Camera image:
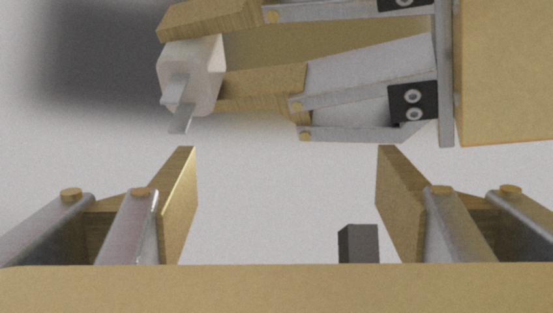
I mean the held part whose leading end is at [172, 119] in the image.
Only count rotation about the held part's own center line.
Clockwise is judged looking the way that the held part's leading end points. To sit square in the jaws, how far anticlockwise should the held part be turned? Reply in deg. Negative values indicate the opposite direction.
-11.0
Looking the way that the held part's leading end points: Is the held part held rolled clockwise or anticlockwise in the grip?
Anticlockwise
